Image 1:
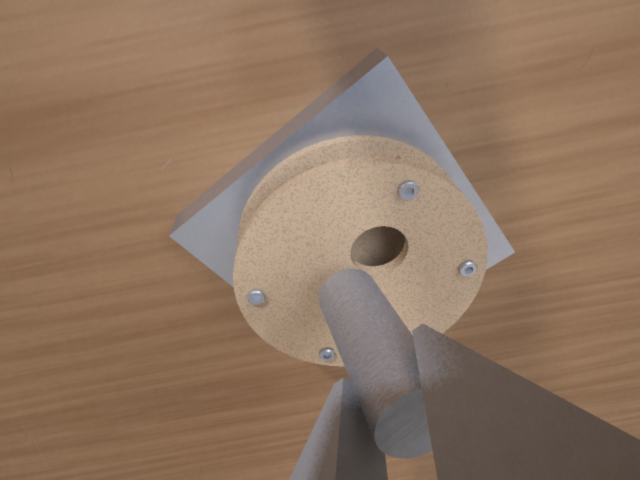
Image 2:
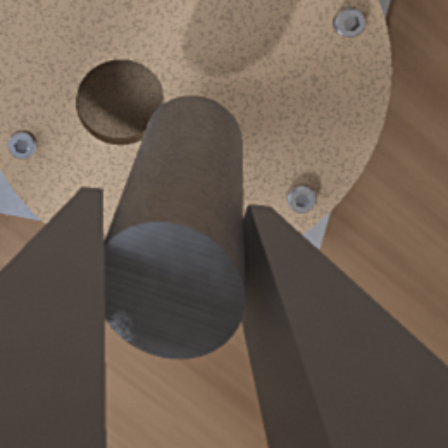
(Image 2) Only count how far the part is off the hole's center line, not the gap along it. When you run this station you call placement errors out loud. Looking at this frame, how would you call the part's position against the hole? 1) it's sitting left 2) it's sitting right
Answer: 2

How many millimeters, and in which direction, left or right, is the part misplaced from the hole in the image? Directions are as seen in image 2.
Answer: 13 mm, right

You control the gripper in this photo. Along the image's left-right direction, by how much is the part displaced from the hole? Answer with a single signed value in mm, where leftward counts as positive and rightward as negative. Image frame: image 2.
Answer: -13 mm

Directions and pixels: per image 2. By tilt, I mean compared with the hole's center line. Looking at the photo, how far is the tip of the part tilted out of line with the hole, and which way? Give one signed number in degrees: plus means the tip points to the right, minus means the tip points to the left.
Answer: 12°

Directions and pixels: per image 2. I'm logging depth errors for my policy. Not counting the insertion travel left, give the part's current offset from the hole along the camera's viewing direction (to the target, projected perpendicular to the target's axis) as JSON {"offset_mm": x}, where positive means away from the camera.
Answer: {"offset_mm": 8}
